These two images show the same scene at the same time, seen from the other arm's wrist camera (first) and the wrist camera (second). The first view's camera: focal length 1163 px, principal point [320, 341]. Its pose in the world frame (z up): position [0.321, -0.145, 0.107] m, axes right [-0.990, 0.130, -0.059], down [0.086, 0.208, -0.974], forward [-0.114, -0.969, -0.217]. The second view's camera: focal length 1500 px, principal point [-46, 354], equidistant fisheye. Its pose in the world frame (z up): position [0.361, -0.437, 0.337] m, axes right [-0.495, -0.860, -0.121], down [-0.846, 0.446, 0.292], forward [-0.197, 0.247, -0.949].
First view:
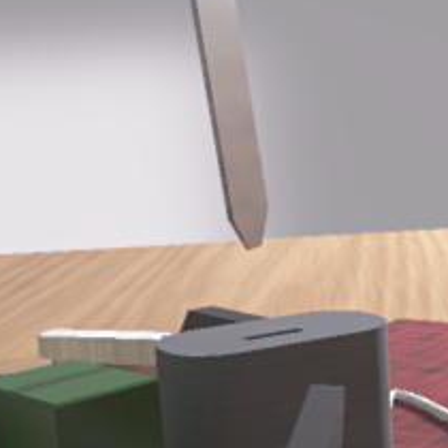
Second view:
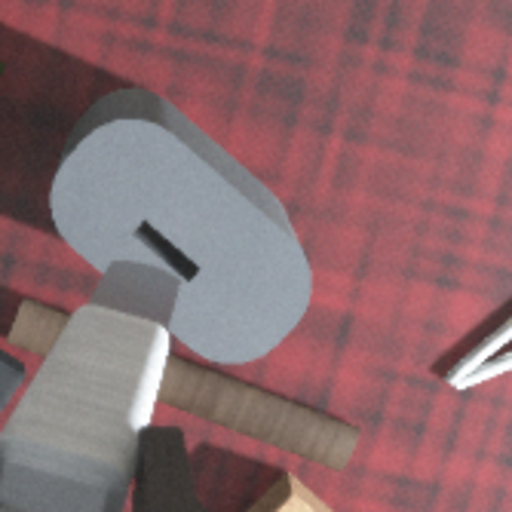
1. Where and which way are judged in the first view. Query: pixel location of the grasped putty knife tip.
[254, 248]

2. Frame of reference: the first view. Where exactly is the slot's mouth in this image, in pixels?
[274, 334]

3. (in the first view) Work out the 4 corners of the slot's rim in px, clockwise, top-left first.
[241, 337], [298, 328], [305, 330], [248, 340]

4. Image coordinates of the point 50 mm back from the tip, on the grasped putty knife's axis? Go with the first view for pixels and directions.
[216, 22]

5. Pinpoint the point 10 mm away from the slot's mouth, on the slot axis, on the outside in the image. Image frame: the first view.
[271, 292]

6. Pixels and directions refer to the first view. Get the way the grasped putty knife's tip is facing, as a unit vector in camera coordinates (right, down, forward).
[0.15, 0.95, 0.26]

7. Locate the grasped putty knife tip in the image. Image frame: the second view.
[148, 267]

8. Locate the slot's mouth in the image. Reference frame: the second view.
[166, 251]

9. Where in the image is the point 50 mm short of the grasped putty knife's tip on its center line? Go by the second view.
[124, 324]

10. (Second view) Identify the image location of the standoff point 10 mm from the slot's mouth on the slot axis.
[167, 263]

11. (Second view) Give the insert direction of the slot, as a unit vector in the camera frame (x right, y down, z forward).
[0.12, -0.29, 0.95]

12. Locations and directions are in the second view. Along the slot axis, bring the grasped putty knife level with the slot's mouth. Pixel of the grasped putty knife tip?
[148, 242]

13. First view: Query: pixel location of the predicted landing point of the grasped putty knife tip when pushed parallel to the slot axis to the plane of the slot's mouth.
[260, 337]

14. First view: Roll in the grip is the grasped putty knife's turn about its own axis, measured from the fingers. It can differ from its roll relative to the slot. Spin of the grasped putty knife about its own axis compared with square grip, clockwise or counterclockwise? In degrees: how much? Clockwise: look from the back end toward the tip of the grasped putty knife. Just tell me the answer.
Clockwise, 11°

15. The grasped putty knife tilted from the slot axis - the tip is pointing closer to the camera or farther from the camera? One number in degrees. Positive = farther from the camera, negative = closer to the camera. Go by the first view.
2

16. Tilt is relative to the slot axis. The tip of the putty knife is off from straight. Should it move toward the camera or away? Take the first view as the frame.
toward

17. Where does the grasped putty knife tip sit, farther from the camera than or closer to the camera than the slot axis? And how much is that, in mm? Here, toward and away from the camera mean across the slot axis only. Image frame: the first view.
Closer, 2.5 mm

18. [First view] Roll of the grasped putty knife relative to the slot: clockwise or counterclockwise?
Counterclockwise
